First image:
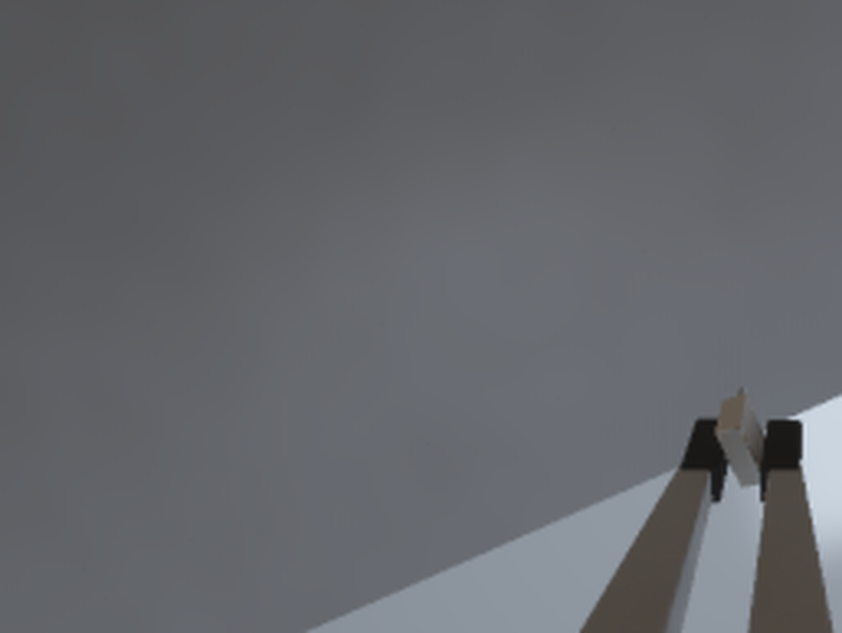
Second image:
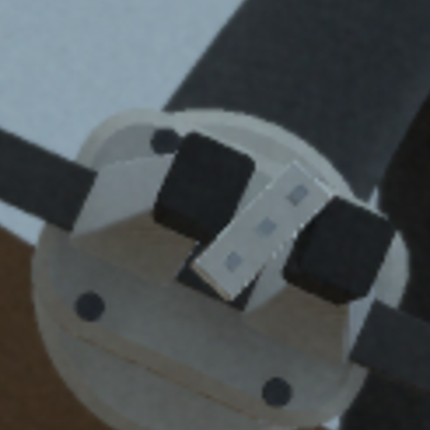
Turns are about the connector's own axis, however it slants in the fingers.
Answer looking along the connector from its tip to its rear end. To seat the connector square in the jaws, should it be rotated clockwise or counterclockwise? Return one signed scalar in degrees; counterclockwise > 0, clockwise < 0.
+20
